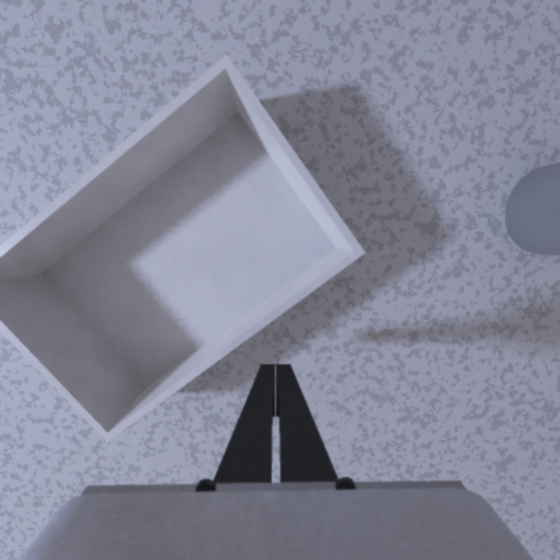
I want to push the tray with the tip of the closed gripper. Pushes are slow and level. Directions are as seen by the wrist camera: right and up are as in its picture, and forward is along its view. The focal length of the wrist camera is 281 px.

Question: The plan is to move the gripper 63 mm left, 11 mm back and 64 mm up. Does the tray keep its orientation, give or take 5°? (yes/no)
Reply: yes
